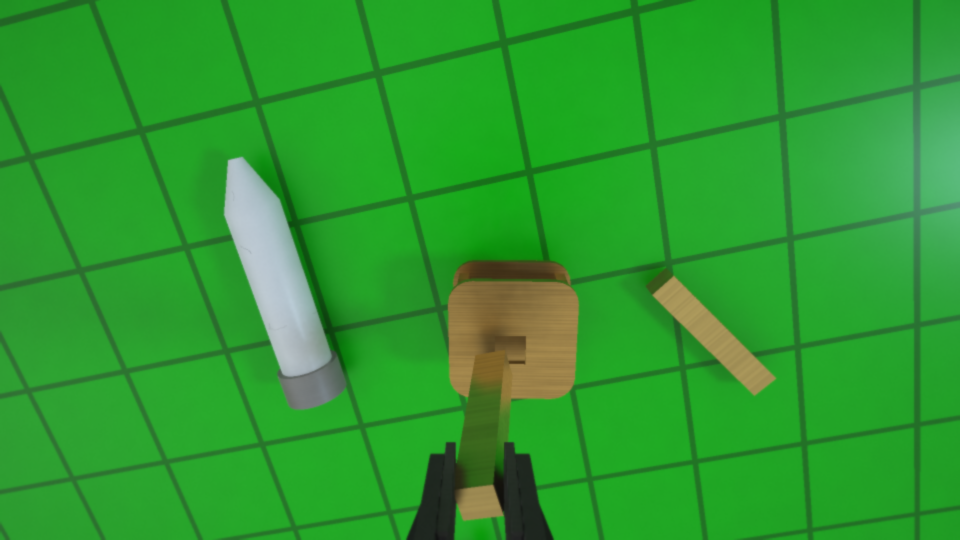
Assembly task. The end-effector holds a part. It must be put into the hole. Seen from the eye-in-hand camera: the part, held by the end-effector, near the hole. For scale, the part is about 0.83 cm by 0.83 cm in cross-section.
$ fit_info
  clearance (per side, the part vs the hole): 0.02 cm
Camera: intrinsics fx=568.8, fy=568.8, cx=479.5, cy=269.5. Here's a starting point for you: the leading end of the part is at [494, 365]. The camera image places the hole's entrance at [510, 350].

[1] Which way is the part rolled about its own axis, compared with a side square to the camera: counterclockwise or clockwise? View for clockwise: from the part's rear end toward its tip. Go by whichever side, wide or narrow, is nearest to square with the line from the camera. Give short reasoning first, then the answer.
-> Across its tip, its midline runs from [479, 367] to [508, 362]
Square to the camera, that would run from [478, 363] to [509, 367]
So it's rolled about 20° counterclockwise
=> counterclockwise

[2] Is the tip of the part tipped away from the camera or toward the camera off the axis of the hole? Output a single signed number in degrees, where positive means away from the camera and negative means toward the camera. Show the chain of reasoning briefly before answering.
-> If it were straight, the part would be seen about 27° from end-on
It's seen about 35° from end-on
Its rear end leans 35 - 27 = 8° away from the camera, so its tip points toward the camera
=> -8

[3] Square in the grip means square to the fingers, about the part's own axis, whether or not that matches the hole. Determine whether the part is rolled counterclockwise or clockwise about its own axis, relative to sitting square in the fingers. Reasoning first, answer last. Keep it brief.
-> Across its tip, its midline runs from [479, 367] to [508, 362]
Square in the fingers, that would run from [478, 364] to [509, 365]
So it's rolled about 15° counterclockwise
=> counterclockwise

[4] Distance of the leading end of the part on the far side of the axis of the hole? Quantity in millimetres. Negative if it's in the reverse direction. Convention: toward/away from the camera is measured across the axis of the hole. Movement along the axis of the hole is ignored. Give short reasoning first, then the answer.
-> Tip at [494, 365], hole at [510, 350]
Gap along the axis ≈ 6.7 mm
Pushed straight in, it lands at [494, 354]
Its miss has a component of 4.1 px away from the camera
Scale that way ≈ 3.22 px/mm
Offset = 4.1 / 3.22 = 1.3 mm
=> 1.3

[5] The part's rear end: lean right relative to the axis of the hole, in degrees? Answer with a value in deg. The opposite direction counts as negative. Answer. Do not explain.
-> -4

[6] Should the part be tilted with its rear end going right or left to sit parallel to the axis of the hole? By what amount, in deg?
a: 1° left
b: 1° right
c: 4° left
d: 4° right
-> d

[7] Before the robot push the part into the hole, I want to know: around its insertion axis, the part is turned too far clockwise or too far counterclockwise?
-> Too far counterclockwise
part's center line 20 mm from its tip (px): [488, 412]
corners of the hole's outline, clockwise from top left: [495, 335], [526, 336], [525, 364], [494, 363]
